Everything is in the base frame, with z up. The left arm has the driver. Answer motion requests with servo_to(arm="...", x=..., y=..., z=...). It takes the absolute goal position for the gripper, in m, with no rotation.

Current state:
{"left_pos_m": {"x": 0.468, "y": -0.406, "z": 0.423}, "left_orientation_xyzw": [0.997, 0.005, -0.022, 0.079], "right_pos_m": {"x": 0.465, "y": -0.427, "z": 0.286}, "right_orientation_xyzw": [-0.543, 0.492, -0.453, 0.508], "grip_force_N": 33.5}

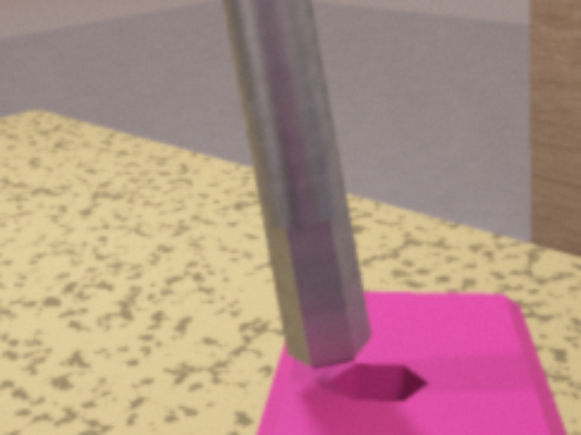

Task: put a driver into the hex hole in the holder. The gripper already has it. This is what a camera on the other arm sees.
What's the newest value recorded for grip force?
33.5 N

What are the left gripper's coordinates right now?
{"x": 0.468, "y": -0.406, "z": 0.423}
